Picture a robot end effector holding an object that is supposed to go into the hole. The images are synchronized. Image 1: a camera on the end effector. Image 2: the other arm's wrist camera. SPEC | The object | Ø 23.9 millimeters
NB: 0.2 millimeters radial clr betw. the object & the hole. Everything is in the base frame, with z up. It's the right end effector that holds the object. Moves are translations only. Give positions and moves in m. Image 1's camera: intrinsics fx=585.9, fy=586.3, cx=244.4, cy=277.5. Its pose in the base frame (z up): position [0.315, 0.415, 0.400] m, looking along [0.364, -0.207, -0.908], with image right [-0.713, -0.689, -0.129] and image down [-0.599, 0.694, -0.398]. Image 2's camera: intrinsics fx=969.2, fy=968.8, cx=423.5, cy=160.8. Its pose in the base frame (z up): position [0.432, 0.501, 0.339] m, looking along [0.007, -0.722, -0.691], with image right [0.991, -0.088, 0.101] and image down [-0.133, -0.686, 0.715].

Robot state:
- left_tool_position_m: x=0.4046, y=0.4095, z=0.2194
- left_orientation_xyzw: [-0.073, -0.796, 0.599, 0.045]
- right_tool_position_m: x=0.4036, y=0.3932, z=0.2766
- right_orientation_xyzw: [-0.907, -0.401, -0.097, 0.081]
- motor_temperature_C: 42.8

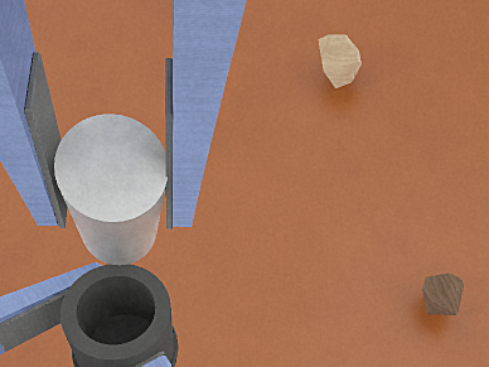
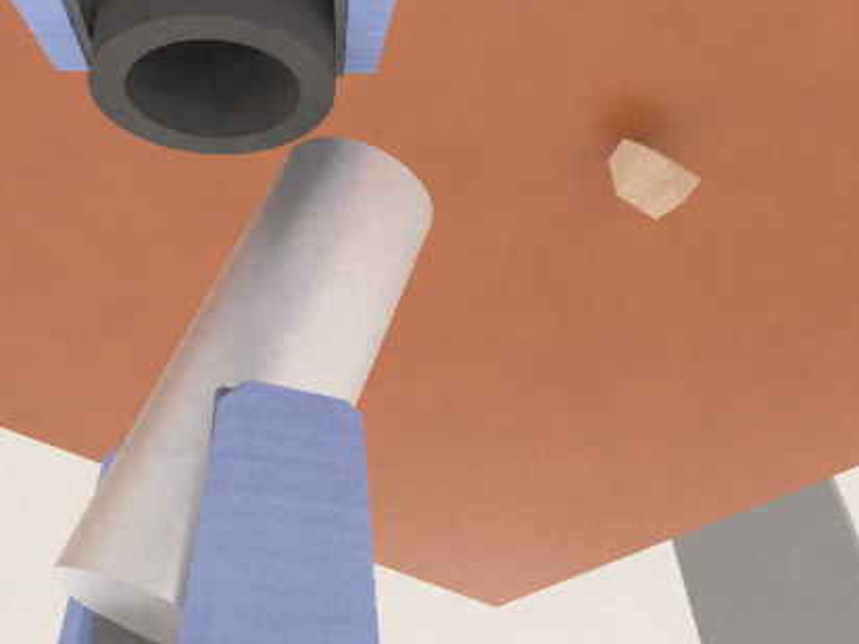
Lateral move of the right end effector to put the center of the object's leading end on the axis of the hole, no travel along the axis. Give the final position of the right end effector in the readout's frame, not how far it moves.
x=0.3857, y=0.4100, z=0.2795
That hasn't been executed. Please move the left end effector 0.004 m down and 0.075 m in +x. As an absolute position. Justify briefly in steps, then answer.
Now at x=0.4046, y=0.4095, z=0.2194
Move by x=0.0750, y=0.0000, z=-0.0040
x: 0.4046 + 0.0750 = 0.4796
y: 0.4095 + 0.0000 = 0.4095
z: 0.2194 - 0.0040 = 0.2154
Final answer: x=0.4796, y=0.4095, z=0.2154
